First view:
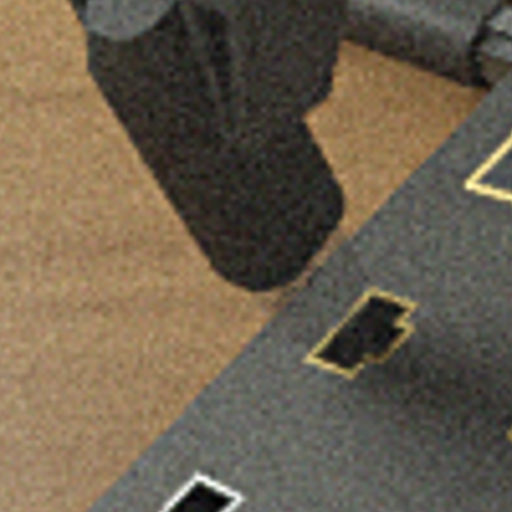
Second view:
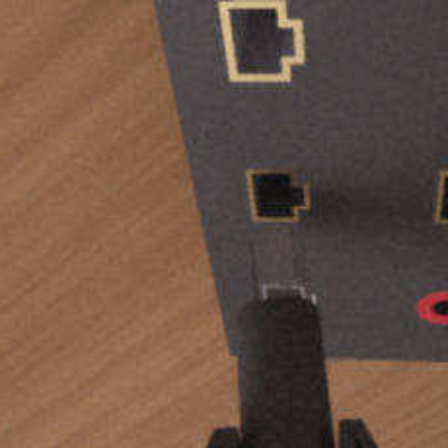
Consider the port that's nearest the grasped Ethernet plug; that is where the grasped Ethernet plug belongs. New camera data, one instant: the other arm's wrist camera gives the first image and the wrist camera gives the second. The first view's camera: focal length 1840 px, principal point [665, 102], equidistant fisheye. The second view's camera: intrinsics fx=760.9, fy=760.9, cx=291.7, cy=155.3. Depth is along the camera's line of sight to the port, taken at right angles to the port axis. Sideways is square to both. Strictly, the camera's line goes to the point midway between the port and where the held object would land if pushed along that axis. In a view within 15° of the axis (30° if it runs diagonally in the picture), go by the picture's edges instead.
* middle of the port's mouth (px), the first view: [361, 332]
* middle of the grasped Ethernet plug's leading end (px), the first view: [323, 306]
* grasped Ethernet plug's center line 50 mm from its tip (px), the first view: [159, 25]
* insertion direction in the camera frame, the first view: [0.25, 0.77, 0.59]
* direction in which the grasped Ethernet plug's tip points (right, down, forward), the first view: [0.20, 0.65, 0.74]
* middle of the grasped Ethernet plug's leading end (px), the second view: [271, 241]
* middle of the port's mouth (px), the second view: [273, 196]
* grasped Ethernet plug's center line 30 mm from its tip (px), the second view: [285, 411]
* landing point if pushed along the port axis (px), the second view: [274, 208]
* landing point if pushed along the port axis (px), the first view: [345, 349]

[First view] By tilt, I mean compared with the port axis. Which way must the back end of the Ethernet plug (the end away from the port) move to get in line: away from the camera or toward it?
Away from the camera

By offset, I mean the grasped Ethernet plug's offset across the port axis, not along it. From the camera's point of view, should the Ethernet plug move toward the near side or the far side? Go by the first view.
Toward the far side.
